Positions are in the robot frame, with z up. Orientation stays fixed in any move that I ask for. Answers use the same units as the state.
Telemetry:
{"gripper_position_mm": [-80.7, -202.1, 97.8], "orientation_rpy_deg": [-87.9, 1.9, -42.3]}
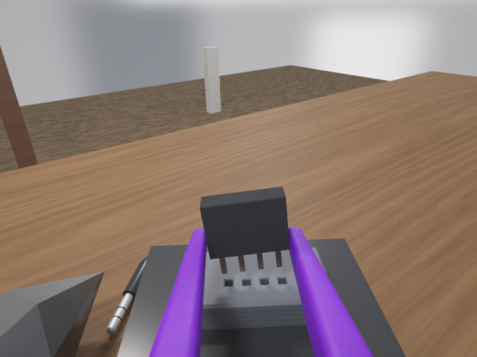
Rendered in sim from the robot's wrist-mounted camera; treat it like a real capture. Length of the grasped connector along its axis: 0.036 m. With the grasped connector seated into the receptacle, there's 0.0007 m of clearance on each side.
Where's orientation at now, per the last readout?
[-87.9, 1.9, -42.3]

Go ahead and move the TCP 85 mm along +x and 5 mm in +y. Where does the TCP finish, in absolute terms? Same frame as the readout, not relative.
[4.3, -197.1, 97.8]

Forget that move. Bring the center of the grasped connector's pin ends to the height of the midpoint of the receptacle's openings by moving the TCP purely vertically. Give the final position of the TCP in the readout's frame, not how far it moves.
[-80.7, -202.1, 90.4]
